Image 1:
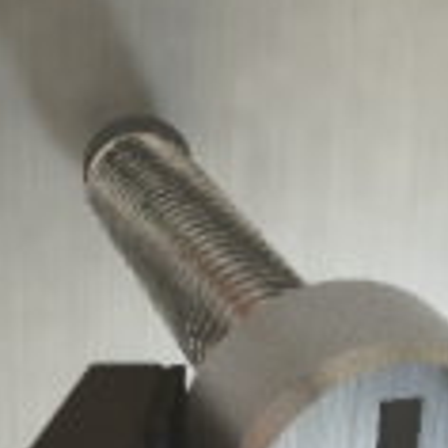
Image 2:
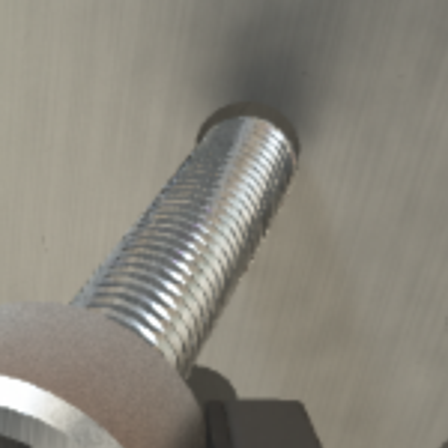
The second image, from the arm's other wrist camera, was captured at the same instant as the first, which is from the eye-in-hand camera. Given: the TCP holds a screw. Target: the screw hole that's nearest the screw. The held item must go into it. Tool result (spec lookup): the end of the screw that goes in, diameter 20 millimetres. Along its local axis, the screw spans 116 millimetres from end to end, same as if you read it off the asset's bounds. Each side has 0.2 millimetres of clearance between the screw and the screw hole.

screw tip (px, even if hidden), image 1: (138, 182)
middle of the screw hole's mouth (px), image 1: (138, 168)
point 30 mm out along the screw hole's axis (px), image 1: (157, 213)
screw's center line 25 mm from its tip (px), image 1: (174, 228)
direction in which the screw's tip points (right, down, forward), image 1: [-0.37, -0.31, 0.88]
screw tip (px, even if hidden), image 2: (246, 164)
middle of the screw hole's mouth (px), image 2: (246, 150)
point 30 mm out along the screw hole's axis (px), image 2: (226, 221)
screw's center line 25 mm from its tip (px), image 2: (212, 215)
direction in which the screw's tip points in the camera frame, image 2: [0.43, -0.49, 0.76]
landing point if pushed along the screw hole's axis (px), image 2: (250, 147)
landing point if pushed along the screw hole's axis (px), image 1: (134, 172)
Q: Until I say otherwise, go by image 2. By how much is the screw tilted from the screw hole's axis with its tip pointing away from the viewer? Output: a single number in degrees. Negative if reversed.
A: 3
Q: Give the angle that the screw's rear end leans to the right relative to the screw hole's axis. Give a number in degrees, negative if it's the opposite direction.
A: -8
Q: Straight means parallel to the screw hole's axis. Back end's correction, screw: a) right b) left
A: a
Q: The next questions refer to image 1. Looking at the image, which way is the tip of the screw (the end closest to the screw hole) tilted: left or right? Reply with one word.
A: left
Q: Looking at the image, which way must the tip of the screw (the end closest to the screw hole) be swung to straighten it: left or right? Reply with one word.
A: right
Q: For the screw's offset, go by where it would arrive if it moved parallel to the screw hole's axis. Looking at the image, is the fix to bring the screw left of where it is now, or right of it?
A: The fix is to bring it right.
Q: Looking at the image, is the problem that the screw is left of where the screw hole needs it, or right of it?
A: It's left of it.
